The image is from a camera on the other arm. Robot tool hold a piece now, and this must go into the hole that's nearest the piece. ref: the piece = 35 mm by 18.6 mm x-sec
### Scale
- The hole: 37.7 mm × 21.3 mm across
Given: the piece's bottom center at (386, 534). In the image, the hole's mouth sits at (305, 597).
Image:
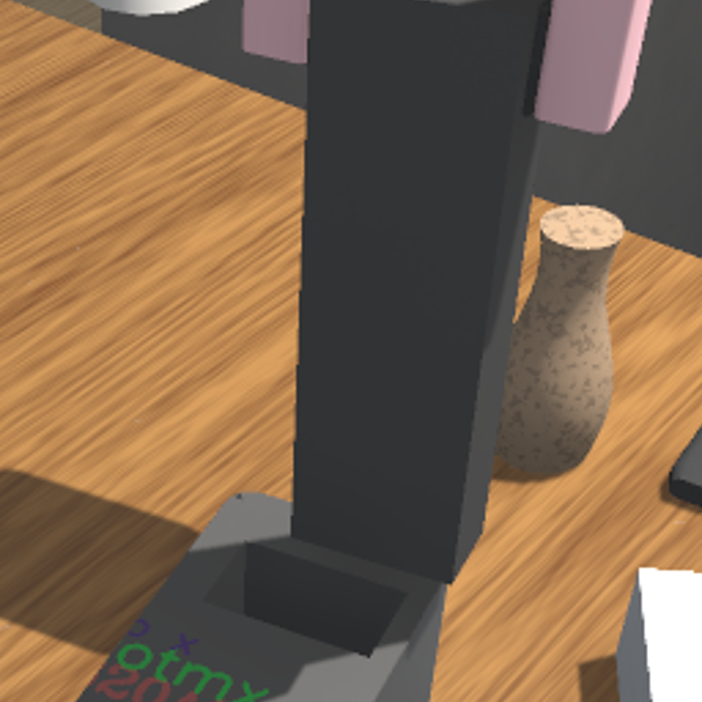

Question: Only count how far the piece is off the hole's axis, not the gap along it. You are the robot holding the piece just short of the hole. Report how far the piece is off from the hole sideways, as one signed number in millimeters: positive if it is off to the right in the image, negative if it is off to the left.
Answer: +15.6 mm

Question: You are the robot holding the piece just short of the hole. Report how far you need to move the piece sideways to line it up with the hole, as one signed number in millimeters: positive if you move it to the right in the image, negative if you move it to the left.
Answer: -15.6 mm

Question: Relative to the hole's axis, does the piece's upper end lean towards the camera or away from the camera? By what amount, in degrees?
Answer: Away, 2°

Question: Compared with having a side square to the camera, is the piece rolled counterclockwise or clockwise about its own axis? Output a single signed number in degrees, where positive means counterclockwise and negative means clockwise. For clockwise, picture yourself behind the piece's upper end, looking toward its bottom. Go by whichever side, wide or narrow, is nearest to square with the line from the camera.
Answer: -18

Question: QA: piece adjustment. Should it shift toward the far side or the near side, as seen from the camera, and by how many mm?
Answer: Near side, 7.8 mm

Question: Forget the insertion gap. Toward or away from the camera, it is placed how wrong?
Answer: Too far away from the camera

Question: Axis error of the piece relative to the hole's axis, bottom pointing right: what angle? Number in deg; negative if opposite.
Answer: 1

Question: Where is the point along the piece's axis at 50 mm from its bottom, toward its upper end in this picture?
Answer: (406, 321)

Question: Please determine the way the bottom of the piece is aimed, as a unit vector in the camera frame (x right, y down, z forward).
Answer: [0.02, 0.70, 0.71]

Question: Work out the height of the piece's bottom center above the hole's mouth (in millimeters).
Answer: 11.9 mm

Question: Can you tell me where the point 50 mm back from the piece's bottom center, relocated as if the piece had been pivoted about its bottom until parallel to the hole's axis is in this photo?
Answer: (409, 327)

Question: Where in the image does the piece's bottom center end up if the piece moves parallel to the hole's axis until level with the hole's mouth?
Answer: (382, 577)

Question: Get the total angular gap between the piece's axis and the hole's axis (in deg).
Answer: 2°
